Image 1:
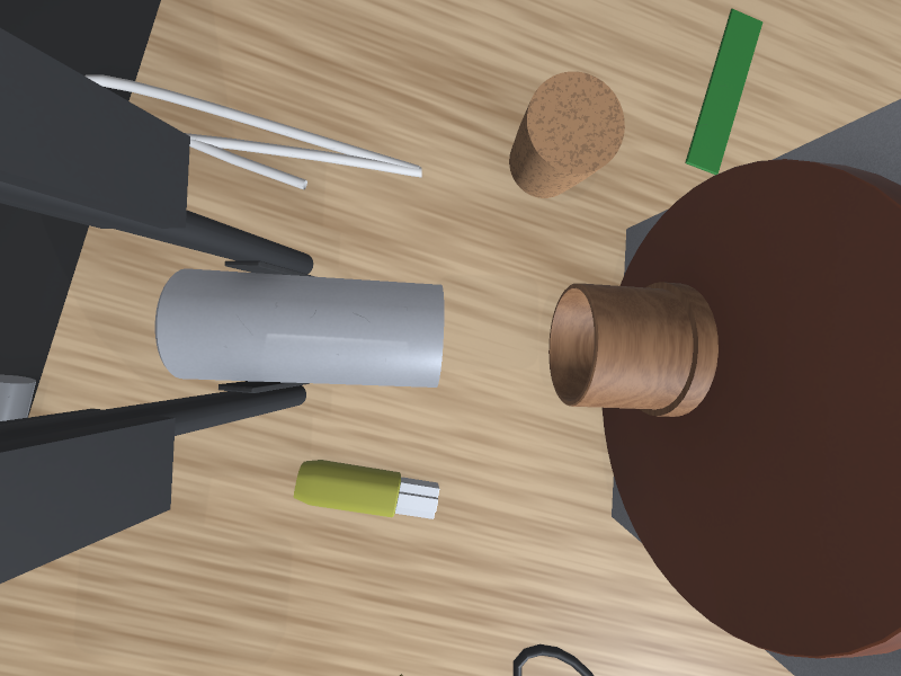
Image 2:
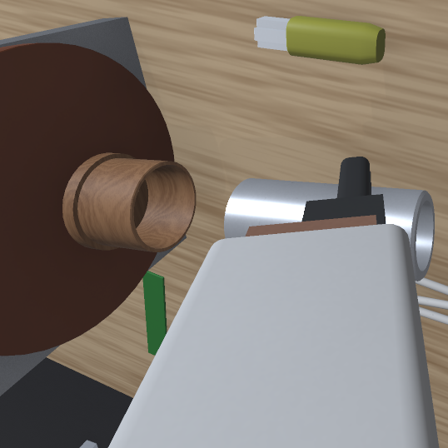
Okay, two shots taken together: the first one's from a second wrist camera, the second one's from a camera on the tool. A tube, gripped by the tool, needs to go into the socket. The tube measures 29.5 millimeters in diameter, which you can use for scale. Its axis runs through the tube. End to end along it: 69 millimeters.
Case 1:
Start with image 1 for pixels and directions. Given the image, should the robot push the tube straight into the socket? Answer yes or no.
Yes. It's lined up and straight, so slide it straight in.
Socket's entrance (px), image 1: x=569, y=344
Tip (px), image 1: x=438, y=336
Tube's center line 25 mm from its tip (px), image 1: x=350, y=331
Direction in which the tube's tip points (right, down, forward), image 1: [0.99, 0.05, 0.12]
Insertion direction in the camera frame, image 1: [0.99, 0.05, 0.11]
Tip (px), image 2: x=248, y=217
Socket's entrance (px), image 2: x=166, y=206
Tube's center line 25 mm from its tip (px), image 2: x=307, y=223
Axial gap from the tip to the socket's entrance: 39.8 mm
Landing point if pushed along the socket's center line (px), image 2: x=164, y=208
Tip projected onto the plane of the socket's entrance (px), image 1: x=570, y=343
